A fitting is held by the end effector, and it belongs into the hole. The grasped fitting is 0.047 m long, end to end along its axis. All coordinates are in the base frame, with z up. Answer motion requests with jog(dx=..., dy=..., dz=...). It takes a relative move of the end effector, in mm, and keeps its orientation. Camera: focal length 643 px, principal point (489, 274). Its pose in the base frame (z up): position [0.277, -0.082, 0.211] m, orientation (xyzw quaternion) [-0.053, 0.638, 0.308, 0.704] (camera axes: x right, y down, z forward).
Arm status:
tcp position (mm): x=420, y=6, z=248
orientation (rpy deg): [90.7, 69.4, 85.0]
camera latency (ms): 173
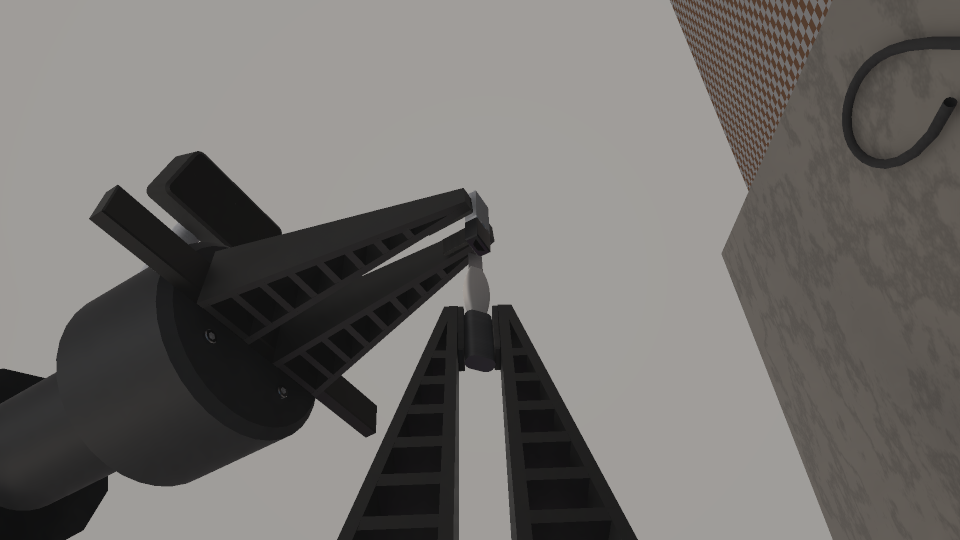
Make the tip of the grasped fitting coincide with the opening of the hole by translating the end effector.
jog(dx=3, dy=-1, dz=-2)
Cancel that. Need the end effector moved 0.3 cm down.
jog(dx=0, dy=0, dz=-3)
